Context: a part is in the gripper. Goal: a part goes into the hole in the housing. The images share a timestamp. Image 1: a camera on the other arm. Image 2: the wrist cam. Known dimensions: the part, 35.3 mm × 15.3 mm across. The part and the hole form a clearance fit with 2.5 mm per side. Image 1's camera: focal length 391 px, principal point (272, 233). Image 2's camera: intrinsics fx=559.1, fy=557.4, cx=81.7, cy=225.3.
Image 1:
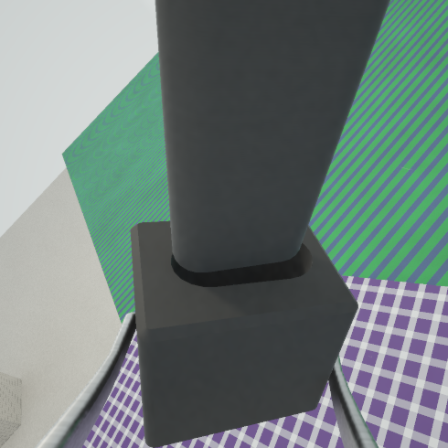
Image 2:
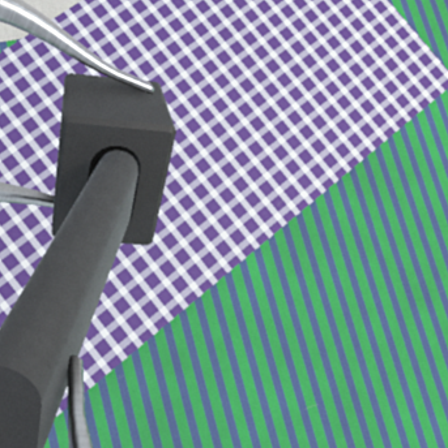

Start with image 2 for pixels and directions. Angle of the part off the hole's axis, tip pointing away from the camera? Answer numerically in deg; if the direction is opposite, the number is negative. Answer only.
7
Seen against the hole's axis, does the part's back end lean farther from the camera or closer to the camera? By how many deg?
closer, 7°
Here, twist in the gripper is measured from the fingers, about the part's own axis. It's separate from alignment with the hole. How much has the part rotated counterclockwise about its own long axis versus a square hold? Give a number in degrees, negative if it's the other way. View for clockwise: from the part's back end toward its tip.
-1
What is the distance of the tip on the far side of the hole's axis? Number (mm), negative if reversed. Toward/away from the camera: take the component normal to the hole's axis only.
-1.8
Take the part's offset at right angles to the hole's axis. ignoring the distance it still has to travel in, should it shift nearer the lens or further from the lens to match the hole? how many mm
further from the lens, 1.8 mm
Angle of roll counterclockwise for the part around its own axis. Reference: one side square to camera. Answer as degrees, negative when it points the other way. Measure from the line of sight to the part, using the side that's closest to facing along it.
15
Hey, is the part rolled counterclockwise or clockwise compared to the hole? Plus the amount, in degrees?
0°
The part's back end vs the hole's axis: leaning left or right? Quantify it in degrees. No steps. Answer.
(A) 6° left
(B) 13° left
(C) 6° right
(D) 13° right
B
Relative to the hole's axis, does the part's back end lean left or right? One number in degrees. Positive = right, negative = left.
-13
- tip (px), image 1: (238, 243)
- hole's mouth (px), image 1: (244, 257)
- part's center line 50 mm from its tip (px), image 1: (265, 72)
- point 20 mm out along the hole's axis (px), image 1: (254, 196)
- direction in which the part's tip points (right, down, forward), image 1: [-0.16, 0.61, 0.78]
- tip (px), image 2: (114, 192)
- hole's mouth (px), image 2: (111, 191)
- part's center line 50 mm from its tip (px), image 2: (84, 256)
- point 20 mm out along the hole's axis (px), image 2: (113, 218)
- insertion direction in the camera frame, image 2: [0.00, -0.55, 0.83]
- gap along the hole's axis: 4.6 mm
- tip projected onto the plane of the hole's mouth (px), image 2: (114, 186)
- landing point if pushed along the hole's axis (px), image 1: (237, 256)
